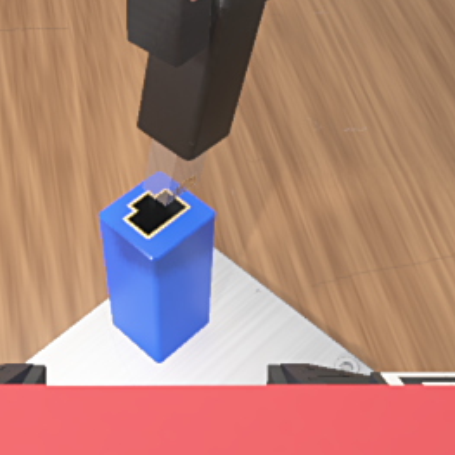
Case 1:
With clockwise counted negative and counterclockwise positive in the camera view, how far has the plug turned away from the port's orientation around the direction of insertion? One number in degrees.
+5°
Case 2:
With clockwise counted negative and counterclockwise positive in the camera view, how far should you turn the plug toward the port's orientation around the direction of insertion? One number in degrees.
-5°
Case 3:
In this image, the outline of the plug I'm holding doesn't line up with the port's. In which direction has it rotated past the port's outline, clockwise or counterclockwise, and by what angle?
Counterclockwise, 5°.
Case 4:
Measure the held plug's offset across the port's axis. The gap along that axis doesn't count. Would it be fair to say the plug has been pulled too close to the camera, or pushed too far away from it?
pushed
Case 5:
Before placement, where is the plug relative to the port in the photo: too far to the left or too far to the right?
It's too far to the right.
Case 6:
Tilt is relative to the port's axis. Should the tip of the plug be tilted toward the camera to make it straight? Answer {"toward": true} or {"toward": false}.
{"toward": false}
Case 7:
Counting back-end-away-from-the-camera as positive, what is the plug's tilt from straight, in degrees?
5 degrees
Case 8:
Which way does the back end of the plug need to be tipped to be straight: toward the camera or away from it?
The back end needs to be tipped toward the camera.
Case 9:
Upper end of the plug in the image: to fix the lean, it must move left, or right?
left
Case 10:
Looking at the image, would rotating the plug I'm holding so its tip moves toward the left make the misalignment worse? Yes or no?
Yes
